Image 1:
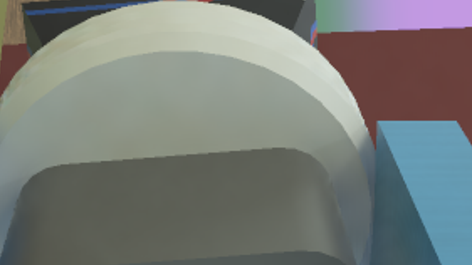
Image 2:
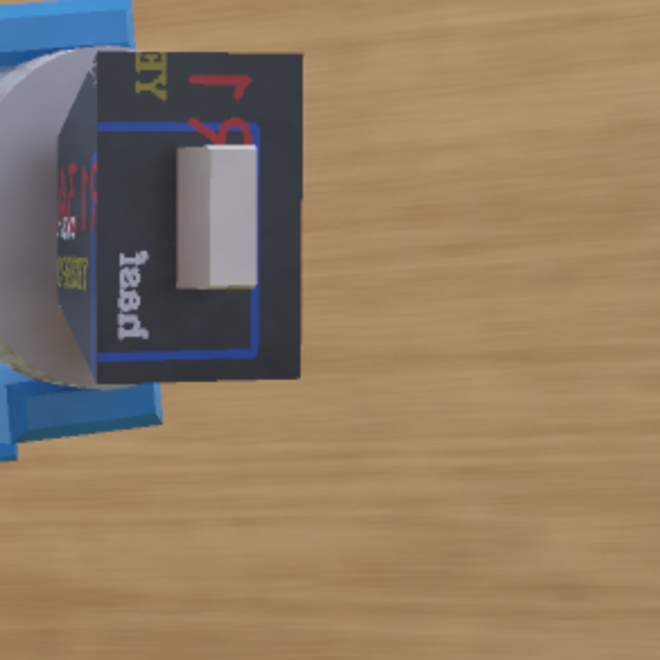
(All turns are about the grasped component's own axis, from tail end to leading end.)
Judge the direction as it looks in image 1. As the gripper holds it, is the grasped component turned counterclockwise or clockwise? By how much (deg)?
4.9 degrees counterclockwise

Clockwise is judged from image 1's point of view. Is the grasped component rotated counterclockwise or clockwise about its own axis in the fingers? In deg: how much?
4.9 degrees counterclockwise
